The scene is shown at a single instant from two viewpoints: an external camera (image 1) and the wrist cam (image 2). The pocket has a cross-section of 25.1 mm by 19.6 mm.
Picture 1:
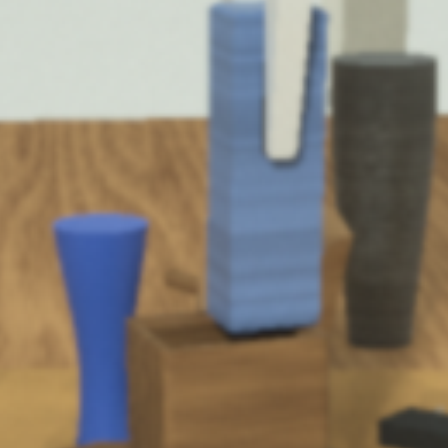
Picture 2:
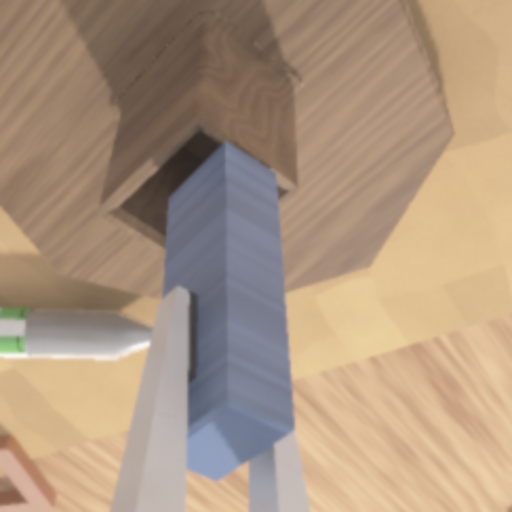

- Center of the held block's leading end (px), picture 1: (262, 321)
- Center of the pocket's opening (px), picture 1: (225, 326)
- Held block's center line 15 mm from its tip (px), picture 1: (264, 241)
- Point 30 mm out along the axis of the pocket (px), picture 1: (224, 161)
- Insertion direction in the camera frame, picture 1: [0.00, 0.94, 0.35]
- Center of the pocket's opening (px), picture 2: (196, 201)
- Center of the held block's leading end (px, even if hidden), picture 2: (221, 183)
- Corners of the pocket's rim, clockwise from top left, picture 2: (117, 211), (199, 134), (278, 191), (194, 260)
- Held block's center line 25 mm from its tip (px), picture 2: (222, 281)
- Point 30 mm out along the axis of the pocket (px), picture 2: (184, 317)
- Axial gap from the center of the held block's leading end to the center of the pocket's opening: 0.4 mm
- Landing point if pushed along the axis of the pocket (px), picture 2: (221, 181)
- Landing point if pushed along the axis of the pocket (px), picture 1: (262, 323)
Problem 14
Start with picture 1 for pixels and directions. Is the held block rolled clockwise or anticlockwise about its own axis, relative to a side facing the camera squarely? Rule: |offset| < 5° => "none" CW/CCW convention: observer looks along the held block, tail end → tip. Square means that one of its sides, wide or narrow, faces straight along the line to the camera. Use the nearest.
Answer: Anticlockwise
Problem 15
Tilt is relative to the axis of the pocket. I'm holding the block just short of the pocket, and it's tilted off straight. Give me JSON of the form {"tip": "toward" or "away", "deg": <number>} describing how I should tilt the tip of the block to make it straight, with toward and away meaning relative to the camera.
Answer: {"tip": "toward", "deg": 3}
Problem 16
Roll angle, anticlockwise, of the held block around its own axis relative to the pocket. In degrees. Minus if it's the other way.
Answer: +2
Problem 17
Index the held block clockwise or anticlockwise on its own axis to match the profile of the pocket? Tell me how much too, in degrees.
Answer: Clockwise, 2°
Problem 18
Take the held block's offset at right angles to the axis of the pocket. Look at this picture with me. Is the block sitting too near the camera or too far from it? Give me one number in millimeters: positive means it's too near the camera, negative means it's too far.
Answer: -1.8 mm
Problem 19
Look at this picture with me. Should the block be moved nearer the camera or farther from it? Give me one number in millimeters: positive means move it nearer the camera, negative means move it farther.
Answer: +1.8 mm
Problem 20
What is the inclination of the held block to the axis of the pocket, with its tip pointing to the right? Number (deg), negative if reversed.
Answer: -1
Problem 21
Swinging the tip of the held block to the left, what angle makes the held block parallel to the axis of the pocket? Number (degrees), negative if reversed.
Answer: -1
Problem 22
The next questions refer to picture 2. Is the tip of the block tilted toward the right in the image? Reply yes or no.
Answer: no
